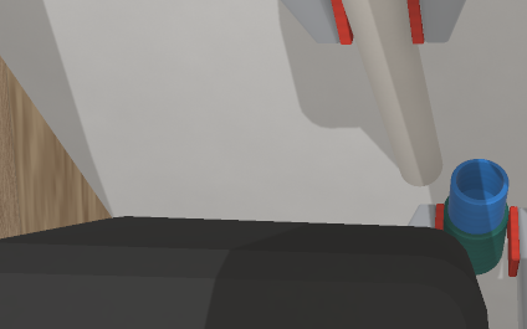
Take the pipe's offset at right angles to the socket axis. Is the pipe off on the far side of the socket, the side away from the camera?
Yes
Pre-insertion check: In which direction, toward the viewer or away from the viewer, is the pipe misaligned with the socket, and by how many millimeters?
Away from the viewer, 2 mm
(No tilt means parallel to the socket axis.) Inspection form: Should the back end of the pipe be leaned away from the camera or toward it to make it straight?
The back end should be leaned 19° away from the camera.
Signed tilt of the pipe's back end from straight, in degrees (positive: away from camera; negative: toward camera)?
-19°
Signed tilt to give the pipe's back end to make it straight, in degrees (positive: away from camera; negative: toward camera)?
+19°
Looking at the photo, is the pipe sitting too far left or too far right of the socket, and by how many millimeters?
Too far left, 17 mm
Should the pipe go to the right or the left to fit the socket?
It should go to the right.
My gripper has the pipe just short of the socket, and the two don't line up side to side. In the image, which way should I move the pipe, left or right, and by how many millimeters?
Right, 17 mm
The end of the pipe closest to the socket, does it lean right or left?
It leans right.
